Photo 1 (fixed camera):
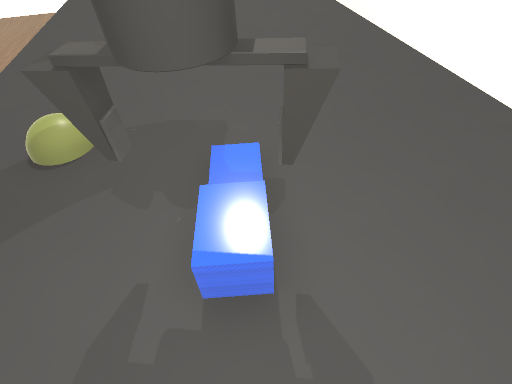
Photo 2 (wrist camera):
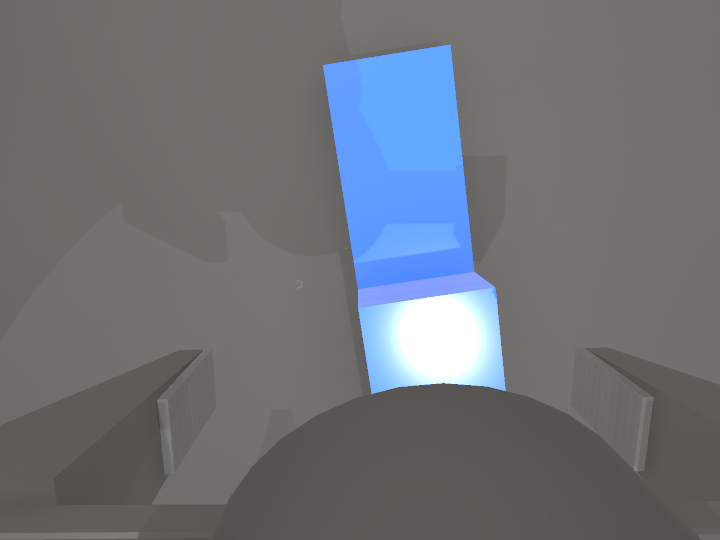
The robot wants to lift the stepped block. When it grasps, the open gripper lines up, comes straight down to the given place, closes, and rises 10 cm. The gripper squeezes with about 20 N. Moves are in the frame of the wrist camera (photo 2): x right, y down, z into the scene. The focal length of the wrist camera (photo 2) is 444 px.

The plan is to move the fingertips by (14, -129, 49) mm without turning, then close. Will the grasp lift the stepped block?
No.

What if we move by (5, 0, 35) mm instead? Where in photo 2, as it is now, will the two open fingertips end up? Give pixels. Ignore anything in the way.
(261, 354) and (540, 353)

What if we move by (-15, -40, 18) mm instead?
(187, 239) and (499, 238)
